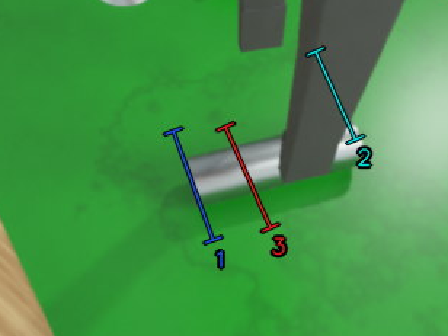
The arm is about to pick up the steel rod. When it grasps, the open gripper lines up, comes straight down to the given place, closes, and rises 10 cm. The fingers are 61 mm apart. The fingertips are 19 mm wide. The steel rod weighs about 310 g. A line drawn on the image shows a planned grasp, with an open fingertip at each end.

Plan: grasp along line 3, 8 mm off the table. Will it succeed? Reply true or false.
true
